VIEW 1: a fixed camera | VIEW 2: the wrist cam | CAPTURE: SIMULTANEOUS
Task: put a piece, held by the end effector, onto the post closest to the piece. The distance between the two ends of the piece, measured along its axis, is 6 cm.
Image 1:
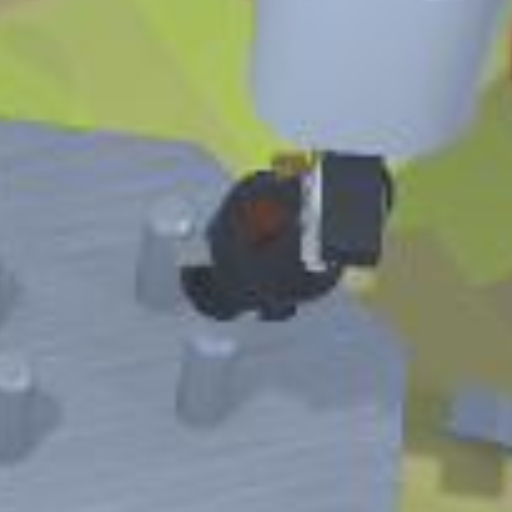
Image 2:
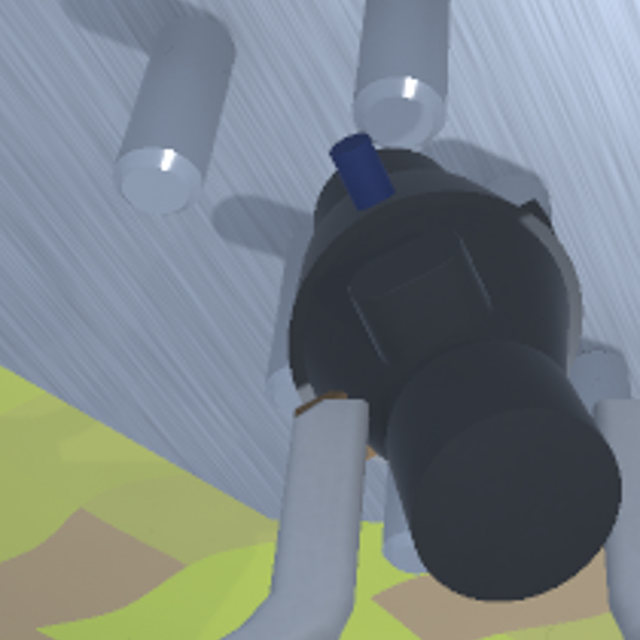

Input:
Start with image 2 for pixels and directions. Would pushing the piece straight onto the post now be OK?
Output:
Not yet. Swing the piece's back end 11.6 degrees left and 23.4 degrees to the far side, pivoting on its leading end. Move the piece 2 mm to the near side. Then guide it straight on.
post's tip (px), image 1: [216, 327]
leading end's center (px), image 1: [217, 282]
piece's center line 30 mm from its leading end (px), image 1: [284, 236]
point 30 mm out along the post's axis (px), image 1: [232, 245]
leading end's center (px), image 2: [387, 217]
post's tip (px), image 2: [398, 122]
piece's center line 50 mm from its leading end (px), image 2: [488, 441]
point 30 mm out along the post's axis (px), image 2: [384, 299]
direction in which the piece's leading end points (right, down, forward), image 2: [-0.24, -0.25, 0.94]
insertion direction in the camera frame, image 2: [0.00, -0.60, 0.80]
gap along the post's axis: 16 mm
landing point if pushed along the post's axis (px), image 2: [394, 131]
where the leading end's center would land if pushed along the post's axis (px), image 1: [209, 324]
